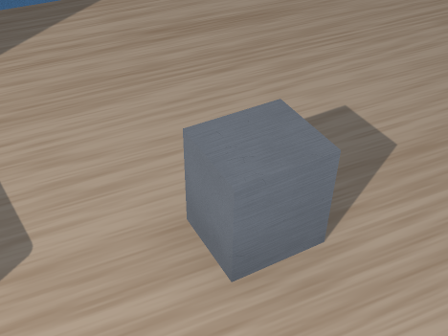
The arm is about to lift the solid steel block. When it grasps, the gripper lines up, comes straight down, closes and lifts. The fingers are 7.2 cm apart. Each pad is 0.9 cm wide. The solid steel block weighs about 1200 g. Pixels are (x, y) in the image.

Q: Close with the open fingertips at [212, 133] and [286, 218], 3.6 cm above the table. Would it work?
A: Yes.
